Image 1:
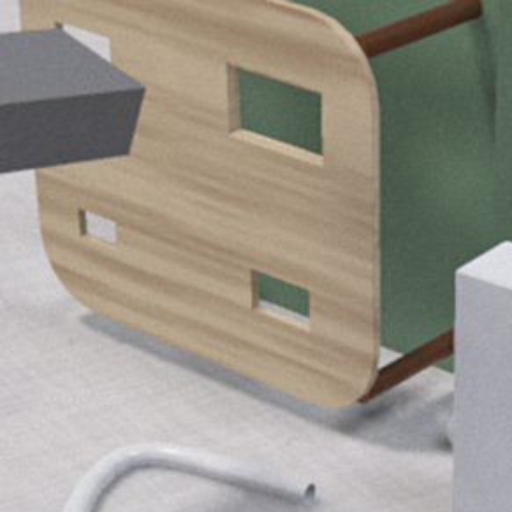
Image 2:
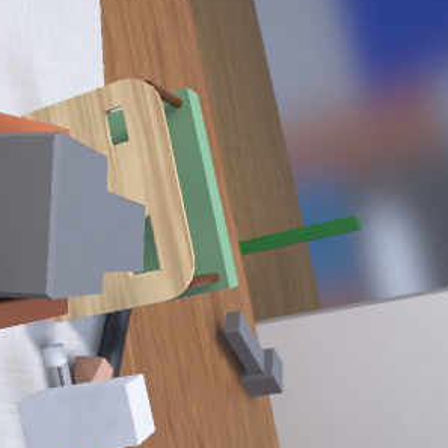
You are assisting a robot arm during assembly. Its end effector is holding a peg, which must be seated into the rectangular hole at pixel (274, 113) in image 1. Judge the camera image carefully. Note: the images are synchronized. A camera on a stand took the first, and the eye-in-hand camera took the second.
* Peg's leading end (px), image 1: [94, 91]
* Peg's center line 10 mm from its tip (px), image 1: [50, 96]
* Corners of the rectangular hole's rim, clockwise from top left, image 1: [229, 67], [318, 94], [319, 161], [232, 132]
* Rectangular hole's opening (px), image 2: [140, 246]
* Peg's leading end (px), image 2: [125, 237]
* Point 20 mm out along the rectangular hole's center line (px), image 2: [117, 246]
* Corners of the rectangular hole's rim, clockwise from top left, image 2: [121, 223], [148, 216], [159, 269], [131, 275]
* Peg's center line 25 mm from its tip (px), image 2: [100, 233]
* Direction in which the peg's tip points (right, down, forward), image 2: [0.19, 0.08, 0.98]
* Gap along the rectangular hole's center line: 45 mm
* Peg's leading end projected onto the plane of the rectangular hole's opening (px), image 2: [175, 238]
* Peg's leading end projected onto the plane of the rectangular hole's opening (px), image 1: [272, 30]

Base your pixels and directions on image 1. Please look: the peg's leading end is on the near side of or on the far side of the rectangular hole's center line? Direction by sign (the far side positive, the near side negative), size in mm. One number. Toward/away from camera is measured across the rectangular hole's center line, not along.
-8

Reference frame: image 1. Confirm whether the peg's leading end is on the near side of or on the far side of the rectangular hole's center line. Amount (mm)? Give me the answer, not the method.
8 mm to the near side

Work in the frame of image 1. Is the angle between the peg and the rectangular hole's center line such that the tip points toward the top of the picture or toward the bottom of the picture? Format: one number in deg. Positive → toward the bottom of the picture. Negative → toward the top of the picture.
9

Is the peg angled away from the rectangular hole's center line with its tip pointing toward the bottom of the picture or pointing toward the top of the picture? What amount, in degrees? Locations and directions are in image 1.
9° down

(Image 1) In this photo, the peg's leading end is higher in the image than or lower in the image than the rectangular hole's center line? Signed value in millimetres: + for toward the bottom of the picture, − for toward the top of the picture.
-15

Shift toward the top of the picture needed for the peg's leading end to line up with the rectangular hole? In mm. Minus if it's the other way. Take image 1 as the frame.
-15

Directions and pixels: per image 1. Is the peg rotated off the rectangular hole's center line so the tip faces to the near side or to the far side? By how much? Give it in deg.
4° to the far side

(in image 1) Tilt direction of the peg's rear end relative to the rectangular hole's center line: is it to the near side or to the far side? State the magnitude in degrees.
4° to the near side

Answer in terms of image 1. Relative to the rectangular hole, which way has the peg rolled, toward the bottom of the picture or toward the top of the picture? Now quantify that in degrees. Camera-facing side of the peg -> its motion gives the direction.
14° down

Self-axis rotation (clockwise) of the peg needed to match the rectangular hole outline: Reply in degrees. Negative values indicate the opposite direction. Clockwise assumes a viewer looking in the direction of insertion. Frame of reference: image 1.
-14

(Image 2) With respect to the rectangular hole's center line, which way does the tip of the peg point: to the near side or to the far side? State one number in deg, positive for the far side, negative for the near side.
10
